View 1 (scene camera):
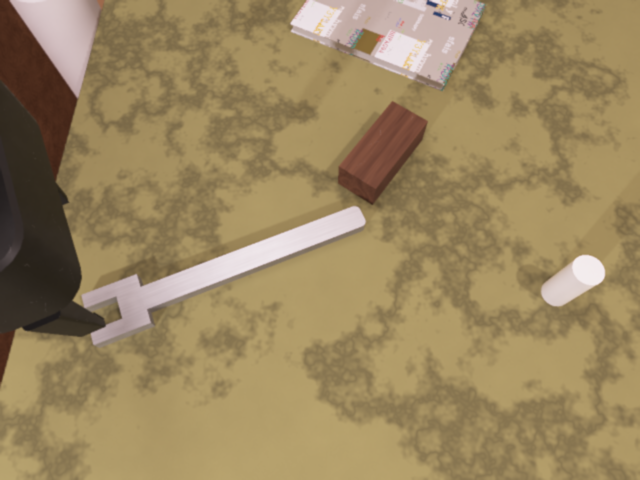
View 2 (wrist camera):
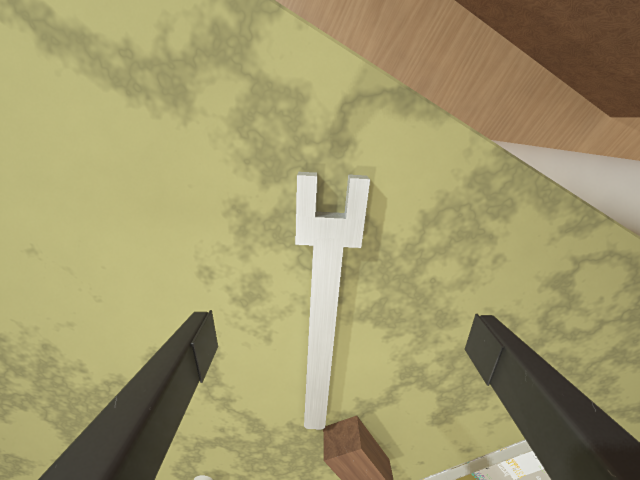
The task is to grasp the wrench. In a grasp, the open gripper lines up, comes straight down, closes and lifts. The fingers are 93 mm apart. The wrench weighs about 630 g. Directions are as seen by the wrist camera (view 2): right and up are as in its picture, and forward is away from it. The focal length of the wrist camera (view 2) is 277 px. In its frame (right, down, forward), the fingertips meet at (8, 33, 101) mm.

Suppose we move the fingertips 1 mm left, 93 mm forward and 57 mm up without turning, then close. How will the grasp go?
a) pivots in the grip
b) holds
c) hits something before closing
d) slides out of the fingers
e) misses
a
